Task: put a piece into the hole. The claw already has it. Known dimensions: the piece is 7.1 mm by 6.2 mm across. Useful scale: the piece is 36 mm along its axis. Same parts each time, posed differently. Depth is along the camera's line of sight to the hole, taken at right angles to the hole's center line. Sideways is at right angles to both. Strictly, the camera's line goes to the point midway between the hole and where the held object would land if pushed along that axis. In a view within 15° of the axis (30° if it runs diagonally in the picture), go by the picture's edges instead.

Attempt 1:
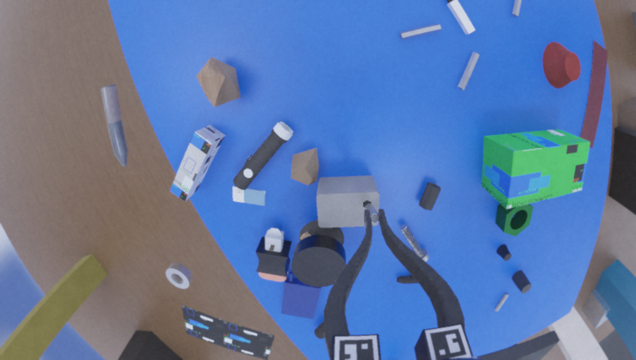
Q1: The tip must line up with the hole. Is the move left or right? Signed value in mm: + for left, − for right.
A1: 1.0
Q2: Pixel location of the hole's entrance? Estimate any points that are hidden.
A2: x=367, y=204
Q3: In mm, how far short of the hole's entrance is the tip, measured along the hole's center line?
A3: 3.7 mm

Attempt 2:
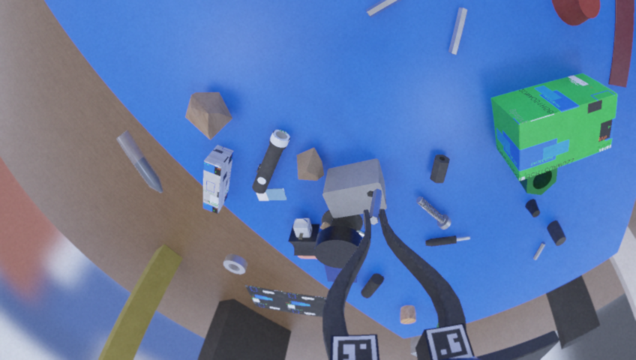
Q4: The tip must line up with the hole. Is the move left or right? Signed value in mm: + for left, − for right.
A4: 5.4
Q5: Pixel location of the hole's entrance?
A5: x=371, y=194
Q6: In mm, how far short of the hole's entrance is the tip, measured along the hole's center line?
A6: 9.3 mm

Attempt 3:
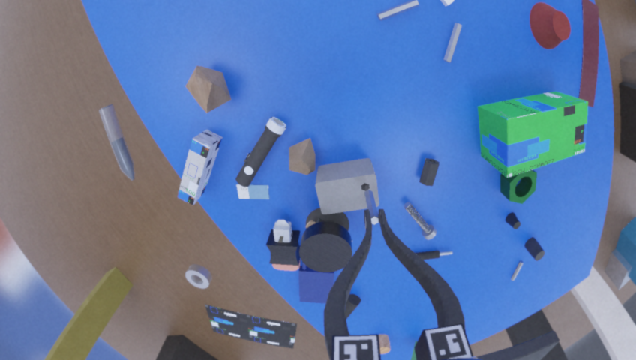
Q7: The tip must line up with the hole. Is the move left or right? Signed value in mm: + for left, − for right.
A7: 1.3
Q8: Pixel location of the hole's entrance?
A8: x=365, y=187
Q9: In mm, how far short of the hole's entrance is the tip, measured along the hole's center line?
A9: 10.6 mm

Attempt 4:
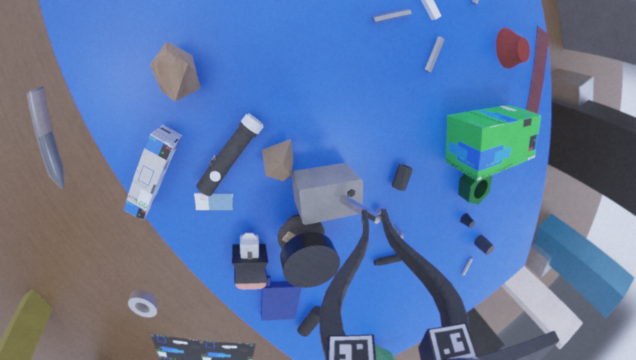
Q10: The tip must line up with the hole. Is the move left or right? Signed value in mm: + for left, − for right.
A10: -7.9
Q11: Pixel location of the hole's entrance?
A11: x=351, y=193
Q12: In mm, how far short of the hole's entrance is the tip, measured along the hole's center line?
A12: 3.8 mm

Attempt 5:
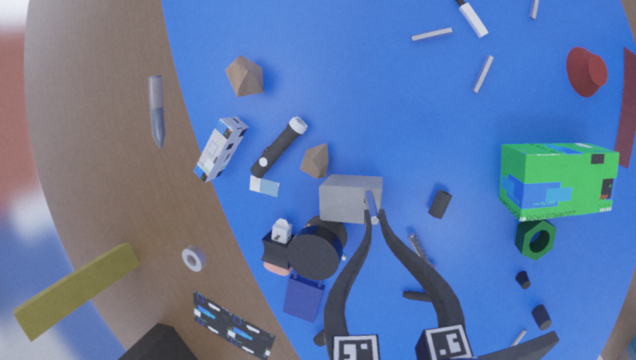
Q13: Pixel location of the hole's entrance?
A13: x=368, y=200
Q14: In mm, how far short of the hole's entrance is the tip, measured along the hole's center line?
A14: 1.8 mm
